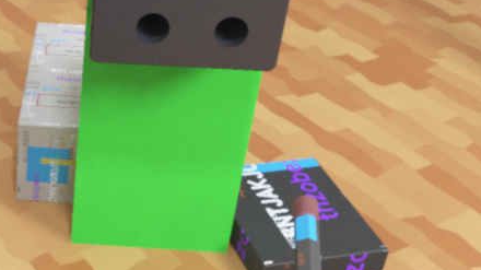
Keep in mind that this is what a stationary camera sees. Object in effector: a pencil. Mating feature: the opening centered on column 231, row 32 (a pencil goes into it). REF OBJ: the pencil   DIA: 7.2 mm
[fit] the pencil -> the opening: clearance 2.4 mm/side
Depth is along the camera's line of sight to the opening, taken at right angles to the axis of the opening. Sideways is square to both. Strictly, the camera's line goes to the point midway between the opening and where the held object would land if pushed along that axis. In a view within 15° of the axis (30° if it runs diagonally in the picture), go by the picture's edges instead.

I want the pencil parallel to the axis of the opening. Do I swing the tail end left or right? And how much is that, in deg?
8° right

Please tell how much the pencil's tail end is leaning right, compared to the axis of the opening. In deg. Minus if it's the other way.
-8

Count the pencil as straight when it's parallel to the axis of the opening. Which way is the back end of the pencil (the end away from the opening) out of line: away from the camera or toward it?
Away from the camera

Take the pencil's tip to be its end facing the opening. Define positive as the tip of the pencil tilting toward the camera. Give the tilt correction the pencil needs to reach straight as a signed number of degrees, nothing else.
-3

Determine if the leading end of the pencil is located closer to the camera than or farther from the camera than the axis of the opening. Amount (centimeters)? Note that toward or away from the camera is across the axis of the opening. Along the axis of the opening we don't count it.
1.75 cm farther

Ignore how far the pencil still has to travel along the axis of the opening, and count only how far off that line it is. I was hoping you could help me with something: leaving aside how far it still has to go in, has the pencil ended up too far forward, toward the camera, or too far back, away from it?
back
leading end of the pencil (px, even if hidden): (305, 202)
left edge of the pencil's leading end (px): (296, 203)
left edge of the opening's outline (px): (214, 37)
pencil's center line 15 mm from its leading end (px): (306, 237)
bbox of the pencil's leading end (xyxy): [296, 195, 314, 208]
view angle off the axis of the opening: 27°
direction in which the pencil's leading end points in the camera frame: [0.19, -0.67, 0.71]
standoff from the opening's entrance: 8.25 cm
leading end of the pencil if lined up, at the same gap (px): (258, 163)
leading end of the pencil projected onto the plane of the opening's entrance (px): (269, 66)
